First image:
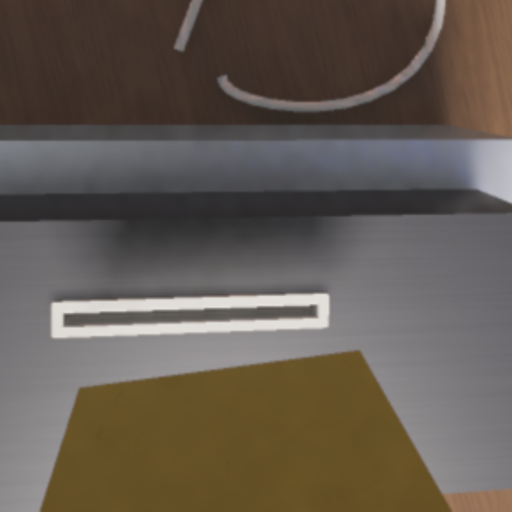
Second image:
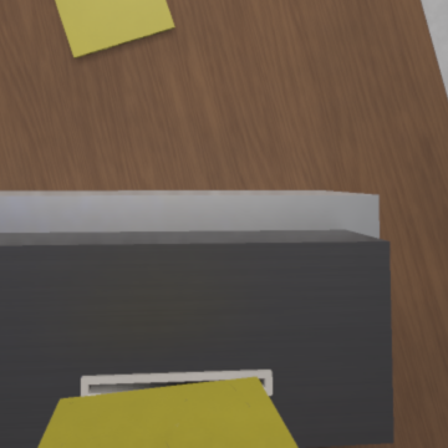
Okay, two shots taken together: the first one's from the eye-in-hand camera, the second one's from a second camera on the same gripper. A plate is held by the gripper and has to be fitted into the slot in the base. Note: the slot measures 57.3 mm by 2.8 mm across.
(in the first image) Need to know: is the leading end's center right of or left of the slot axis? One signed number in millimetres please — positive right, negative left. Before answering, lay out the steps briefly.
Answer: Leading end at x=223, y=373, slot at x=193, y=315
Gap along the axis ≈ 17.3 mm
Pushed straight in, it lands at x=221, y=341
Its miss has a component of 27.4 px right
Scale that way ≈ 4.43 px/mm
Offset = 27.4 / 4.43 = 6.2 mm
=> +6.2
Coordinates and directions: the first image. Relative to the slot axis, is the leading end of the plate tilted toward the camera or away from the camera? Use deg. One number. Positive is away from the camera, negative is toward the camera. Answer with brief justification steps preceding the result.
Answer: If it were straight, the plate would be seen about 23° from end-on
It's seen about 26° from end-on
Its back end leans 26 - 23 = 3° away from the camera, so its leading end points toward the camera
=> -3
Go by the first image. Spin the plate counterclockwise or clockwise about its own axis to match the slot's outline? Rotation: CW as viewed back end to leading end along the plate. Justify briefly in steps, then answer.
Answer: Across its leading end, its midline runs from x=79, y=393 to x=359, y=355
Matched to the slot, that would run from x=79, y=381 to x=360, y=366
So it's rolled about 5° counterclockwise
=> clockwise
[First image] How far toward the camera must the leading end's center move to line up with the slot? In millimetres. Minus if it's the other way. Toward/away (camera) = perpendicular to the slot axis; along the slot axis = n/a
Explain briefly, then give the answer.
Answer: The first image: leading end at x=223, y=373, slot at x=193, y=315
The second image: leading end at x=160, y=391, slot at x=178, y=386
Let g be the gap along the axis, d the offset away from the first image's camera, and s the offset to the right in the first image
s ≈ 6.2 mm
In the first image it looks 11.3 mm out along the axis: 0.33 g + 0.94 d - 0.05 s = 11.3
In the second image it looks 0.3 mm out along the axis: 0.4 g - 0.91 d - 0.13 s = 0.3
Solving: g = 17.2 mm, d = 6.3 mm
=> +6.3
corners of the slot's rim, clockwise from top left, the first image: x=63, y=313, x=317, y=304, x=317, y=317, x=63, y=326
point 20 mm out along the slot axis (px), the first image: x=192, y=350
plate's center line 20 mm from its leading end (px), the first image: x=229, y=426
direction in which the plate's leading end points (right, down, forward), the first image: [-0.15, -0.06, 0.99]
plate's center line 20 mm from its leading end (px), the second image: x=161, y=424
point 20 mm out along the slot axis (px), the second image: x=183, y=417
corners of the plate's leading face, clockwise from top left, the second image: x=60, y=398, x=257, y=375, x=257, y=384, x=60, y=407
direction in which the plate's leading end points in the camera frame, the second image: [-0.07, 0.09, 0.99]
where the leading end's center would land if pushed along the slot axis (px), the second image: x=158, y=367
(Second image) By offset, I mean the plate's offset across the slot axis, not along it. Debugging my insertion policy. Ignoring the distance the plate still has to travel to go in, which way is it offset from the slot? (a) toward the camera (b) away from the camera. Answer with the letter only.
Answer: a
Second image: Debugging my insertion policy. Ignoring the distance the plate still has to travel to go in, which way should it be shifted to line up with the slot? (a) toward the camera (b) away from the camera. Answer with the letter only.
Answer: b
